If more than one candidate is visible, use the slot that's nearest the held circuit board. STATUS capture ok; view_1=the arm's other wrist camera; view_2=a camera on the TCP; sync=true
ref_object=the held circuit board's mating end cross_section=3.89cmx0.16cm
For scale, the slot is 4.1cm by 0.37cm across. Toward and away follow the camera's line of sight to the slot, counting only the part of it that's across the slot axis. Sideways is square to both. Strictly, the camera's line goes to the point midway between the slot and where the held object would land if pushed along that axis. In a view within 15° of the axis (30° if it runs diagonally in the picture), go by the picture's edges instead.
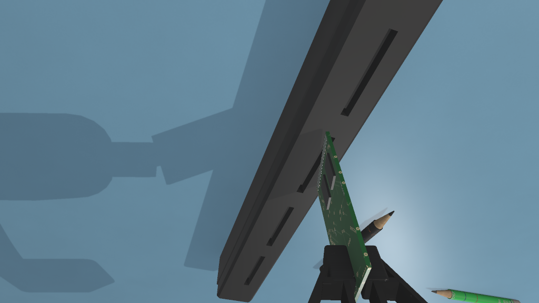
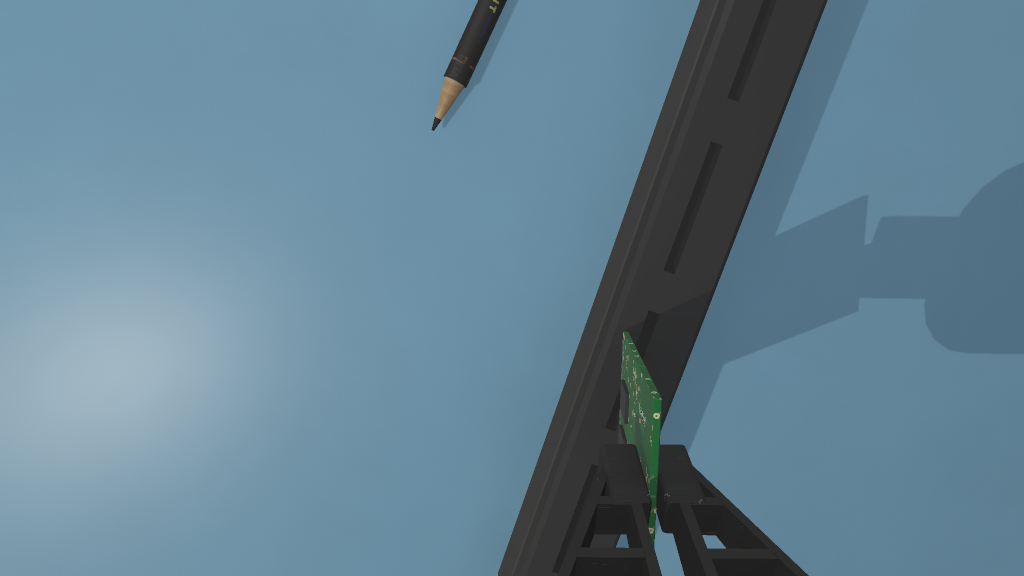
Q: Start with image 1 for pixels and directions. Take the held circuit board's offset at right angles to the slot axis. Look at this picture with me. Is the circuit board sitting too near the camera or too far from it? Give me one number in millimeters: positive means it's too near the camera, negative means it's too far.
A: +5.2 mm

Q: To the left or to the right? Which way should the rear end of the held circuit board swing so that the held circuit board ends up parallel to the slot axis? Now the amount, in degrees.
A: 5 deg left

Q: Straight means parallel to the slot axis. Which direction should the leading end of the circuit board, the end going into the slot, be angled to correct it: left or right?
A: right

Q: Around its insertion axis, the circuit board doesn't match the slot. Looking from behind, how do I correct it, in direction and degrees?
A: Clockwise by 17°

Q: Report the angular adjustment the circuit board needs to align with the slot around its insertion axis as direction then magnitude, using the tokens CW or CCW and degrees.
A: CW 17

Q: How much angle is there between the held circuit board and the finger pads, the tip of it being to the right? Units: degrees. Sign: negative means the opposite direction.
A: -5

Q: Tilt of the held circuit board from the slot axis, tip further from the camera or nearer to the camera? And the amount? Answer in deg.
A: 3 deg nearer

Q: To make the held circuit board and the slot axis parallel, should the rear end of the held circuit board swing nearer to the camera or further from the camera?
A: Nearer

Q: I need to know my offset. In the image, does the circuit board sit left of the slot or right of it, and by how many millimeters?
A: Right of it, 4.1 mm

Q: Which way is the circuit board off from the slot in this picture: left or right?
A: right
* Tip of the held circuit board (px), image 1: [322, 161]
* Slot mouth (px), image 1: [314, 166]
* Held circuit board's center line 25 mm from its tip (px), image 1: [333, 202]
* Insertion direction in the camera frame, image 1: [0.00, -0.68, 0.74]
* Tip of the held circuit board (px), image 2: [623, 391]
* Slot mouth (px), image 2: [632, 372]
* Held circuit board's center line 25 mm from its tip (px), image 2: [631, 419]
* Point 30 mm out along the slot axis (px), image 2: [655, 406]
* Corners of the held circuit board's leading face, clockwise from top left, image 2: [623, 331], [628, 331], [623, 449], [618, 449]
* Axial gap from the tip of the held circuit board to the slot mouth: 2.0 mm
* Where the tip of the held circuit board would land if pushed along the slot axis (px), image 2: [621, 389]
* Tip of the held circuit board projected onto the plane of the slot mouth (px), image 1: [321, 158]
